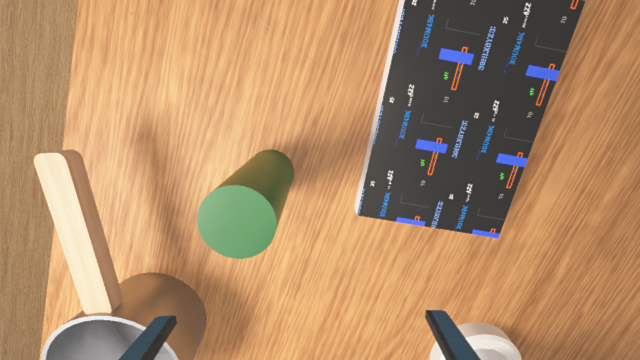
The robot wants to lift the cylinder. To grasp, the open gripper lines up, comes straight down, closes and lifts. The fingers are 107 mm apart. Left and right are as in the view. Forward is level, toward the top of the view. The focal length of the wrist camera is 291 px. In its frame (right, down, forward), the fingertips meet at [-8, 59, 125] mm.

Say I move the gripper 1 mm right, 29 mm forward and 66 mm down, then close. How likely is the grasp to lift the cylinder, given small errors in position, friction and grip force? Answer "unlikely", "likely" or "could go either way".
unlikely

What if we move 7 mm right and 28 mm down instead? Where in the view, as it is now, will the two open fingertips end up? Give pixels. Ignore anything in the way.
[215, 279] and [418, 275]
